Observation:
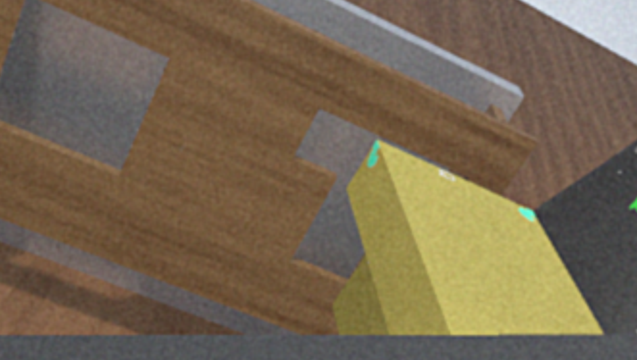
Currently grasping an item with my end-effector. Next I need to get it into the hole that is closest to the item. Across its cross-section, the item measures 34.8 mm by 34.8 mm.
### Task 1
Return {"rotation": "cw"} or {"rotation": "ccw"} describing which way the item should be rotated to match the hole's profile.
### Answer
{"rotation": "ccw"}
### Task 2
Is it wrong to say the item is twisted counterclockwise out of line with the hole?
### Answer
Yes
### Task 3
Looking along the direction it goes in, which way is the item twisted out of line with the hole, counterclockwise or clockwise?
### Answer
It's twisted 3° clockwise out of line.
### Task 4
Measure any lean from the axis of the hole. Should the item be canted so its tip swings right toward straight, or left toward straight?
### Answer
Right
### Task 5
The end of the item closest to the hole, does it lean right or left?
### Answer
It leans left.
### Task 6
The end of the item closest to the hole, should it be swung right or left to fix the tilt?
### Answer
It should be swung right.
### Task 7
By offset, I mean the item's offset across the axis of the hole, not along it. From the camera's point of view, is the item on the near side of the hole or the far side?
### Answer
The near side.
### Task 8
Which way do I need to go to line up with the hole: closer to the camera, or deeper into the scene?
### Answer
Deeper into the scene.
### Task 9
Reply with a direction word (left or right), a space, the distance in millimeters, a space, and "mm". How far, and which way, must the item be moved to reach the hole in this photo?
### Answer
left 9.1 mm
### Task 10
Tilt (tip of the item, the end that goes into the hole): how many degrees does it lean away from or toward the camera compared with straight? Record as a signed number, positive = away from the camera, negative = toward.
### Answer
-4°
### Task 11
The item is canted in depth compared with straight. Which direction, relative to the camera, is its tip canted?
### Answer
Toward the camera
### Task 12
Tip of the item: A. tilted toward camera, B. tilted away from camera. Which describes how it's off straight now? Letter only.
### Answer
A
